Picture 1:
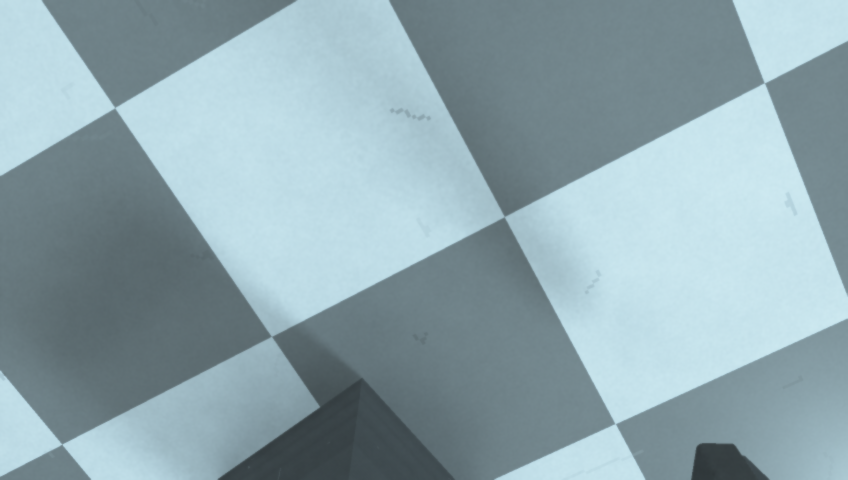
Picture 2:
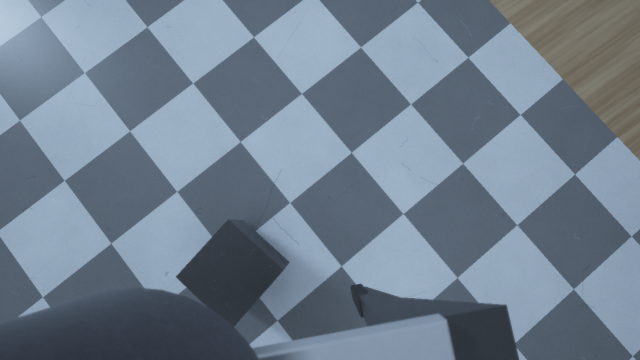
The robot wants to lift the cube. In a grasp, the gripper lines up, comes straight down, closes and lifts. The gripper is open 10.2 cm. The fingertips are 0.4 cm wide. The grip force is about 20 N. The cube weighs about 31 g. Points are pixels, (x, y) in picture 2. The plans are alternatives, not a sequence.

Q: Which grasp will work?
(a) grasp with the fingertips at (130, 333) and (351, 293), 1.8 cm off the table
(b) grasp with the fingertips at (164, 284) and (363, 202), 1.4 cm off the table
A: (b)
